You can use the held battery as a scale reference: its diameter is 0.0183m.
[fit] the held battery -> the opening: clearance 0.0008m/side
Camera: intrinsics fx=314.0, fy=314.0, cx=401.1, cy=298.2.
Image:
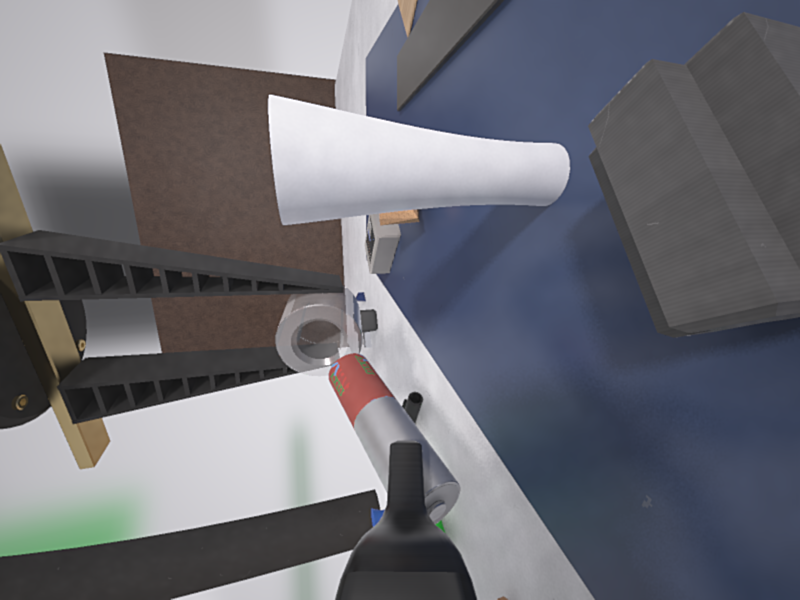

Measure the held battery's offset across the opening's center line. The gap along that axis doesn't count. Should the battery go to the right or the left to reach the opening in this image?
The left

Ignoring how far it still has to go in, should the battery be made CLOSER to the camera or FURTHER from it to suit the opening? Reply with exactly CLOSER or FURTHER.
CLOSER

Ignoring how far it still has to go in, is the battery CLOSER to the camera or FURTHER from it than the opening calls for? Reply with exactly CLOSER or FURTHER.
FURTHER

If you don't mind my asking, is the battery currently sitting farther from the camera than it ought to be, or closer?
farther

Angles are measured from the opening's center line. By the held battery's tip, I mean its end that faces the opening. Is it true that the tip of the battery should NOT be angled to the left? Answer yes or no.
yes
